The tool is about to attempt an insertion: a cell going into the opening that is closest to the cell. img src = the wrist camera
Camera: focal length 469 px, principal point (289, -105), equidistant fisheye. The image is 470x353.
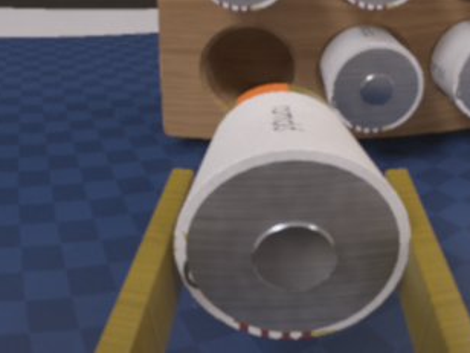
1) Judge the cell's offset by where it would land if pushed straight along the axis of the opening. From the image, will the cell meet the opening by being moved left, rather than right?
Yes

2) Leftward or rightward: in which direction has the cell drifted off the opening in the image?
Rightward

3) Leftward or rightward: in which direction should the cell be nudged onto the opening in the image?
Leftward

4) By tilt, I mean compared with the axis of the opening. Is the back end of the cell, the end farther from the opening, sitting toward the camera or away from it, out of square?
Toward the camera

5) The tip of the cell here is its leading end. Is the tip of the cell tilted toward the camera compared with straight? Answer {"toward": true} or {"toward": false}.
{"toward": false}
